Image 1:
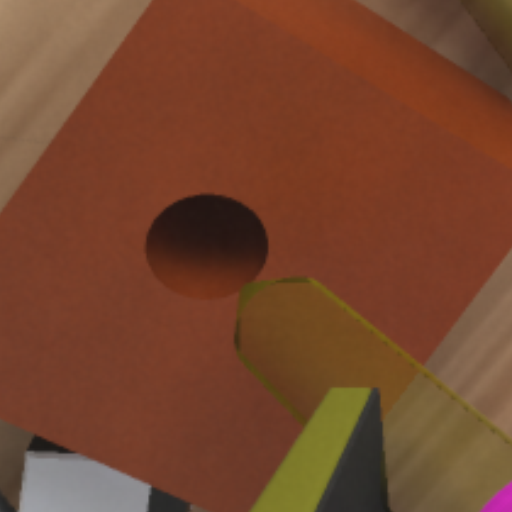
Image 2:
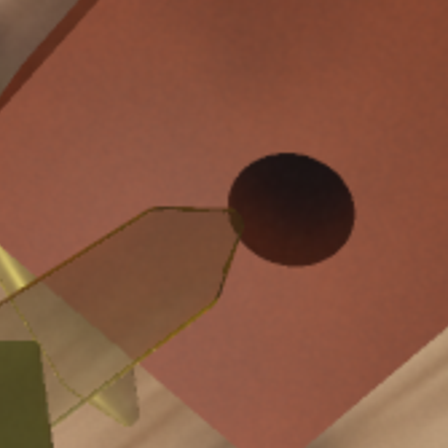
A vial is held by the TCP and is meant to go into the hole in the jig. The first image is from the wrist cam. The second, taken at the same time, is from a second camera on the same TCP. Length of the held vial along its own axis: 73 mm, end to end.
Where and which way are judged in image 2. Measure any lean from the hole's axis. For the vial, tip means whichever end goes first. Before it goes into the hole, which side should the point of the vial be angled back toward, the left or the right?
It should be angled back toward the left.
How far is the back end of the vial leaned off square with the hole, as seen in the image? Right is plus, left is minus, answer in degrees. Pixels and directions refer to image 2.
-27°
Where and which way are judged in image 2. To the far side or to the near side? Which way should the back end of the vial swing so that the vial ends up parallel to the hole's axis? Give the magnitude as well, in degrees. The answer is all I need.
Near side, 4°
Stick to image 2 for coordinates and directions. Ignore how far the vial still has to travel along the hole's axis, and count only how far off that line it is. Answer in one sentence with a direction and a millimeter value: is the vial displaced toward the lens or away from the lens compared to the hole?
It is displaced 2 mm toward the lens.
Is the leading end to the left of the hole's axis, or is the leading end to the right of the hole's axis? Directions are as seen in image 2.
Left
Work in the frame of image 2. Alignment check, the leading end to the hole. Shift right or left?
Right
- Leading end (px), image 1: [250, 293]
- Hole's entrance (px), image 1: [207, 247]
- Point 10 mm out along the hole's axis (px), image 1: [195, 282]
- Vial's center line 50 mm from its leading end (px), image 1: [452, 478]
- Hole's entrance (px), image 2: [290, 210]
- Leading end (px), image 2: [232, 221]
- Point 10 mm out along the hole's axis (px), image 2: [284, 252]
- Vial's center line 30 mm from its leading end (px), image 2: [61, 339]
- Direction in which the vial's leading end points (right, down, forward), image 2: [0.66, -0.23, 0.72]
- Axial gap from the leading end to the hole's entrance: 9 mm
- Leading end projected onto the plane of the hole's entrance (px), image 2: [240, 184]
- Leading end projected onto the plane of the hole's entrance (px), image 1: [258, 260]
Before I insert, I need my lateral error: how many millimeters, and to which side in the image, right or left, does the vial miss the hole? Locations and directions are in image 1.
7 mm, right
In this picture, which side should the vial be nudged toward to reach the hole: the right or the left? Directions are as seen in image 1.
It should be nudged toward the left.
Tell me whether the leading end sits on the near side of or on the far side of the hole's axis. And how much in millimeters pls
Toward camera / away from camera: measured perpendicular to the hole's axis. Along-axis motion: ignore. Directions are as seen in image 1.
0 mm
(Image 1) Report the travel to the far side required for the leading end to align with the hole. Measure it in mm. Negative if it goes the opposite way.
0
